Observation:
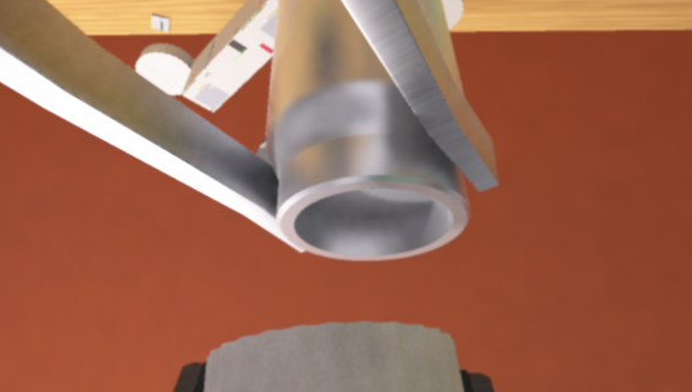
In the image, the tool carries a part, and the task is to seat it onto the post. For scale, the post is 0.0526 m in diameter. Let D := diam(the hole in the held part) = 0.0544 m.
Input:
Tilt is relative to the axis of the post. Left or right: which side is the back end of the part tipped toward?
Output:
Right
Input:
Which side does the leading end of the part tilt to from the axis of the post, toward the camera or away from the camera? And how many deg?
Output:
0°
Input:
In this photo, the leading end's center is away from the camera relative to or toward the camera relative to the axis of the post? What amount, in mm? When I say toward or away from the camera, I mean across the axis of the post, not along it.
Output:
away, 3.9 mm
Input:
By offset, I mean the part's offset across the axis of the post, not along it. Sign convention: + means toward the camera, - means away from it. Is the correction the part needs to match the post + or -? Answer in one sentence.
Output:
The correction is +.
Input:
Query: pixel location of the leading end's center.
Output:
(331, 354)
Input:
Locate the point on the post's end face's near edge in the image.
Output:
(374, 181)
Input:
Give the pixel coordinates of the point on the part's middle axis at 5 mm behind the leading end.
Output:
(332, 378)
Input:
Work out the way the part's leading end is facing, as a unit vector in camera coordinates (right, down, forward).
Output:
[-0.06, -0.78, 0.63]
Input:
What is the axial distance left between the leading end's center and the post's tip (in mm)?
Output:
30.5 mm
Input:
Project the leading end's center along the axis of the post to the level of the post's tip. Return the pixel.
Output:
(330, 233)
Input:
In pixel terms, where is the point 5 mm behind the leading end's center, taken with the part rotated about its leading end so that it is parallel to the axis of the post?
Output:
(331, 378)
